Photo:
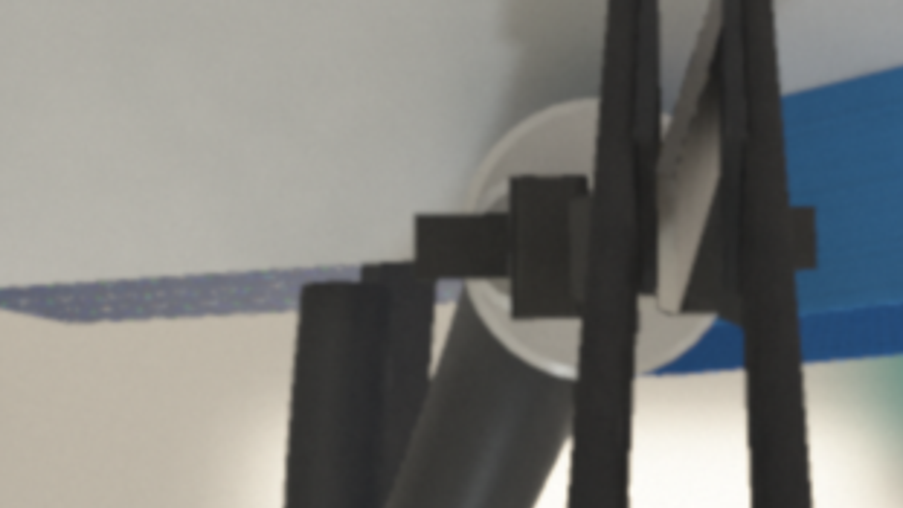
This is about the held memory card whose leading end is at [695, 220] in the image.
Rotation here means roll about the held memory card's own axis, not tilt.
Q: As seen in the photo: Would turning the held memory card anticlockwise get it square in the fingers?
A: yes
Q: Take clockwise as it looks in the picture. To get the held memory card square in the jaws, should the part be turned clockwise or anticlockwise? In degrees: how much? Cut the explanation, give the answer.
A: 15° anticlockwise
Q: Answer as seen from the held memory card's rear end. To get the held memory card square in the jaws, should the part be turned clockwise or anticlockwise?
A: anticlockwise
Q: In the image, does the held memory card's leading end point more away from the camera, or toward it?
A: away
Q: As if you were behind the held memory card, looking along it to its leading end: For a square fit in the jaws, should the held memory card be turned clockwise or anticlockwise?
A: anticlockwise
